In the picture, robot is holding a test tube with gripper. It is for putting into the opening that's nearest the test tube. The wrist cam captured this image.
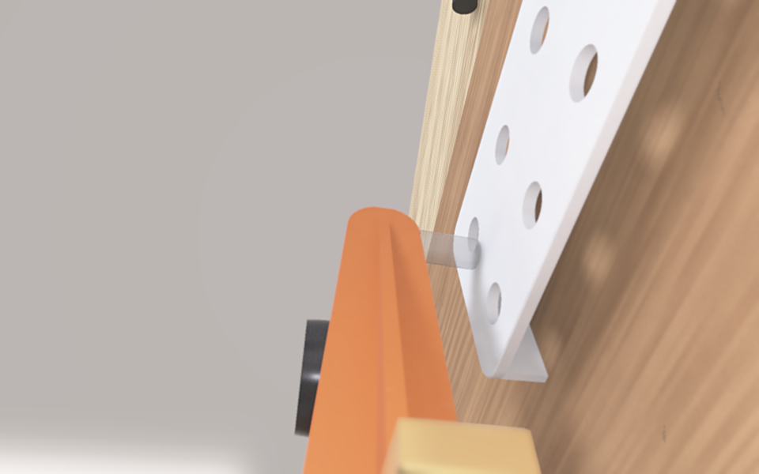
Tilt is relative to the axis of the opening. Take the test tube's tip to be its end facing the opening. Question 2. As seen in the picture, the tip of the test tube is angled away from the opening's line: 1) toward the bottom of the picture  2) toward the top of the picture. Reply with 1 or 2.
1
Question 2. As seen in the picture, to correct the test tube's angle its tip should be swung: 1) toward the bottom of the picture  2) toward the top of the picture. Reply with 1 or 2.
2
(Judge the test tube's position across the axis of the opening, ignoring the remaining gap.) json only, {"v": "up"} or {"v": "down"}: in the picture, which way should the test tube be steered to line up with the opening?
{"v": "up"}
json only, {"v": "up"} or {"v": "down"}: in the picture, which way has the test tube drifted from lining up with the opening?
{"v": "down"}
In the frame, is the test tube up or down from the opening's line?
It's down from the line in the frame.
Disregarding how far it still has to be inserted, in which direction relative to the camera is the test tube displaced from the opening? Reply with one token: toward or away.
toward
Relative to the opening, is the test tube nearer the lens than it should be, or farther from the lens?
Nearer
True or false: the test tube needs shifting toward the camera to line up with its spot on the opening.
False
